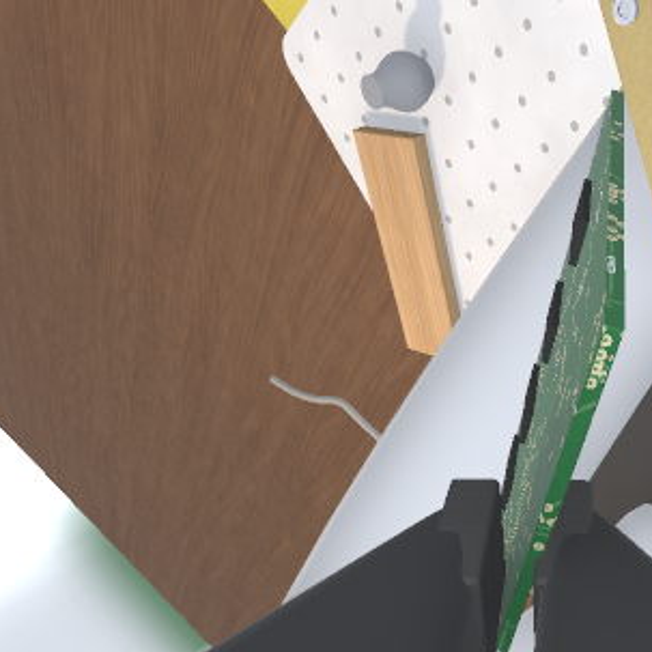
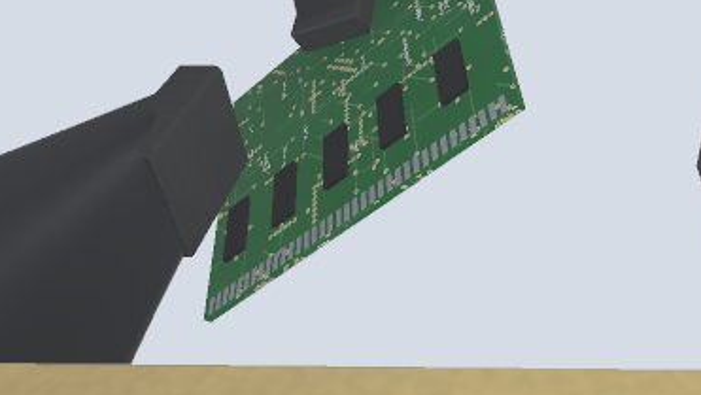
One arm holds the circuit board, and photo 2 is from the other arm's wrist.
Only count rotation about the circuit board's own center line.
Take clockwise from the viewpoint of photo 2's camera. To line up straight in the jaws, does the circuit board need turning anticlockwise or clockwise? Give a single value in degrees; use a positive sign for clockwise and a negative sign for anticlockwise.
15.8

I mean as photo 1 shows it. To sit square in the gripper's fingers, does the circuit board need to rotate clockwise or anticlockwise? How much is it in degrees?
15.8 deg anticlockwise

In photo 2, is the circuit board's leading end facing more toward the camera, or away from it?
Toward

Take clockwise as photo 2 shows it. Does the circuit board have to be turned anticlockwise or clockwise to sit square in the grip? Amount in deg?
15.8 deg clockwise

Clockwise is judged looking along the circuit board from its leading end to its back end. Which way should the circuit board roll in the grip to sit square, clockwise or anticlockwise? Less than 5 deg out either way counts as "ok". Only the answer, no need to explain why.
Clockwise
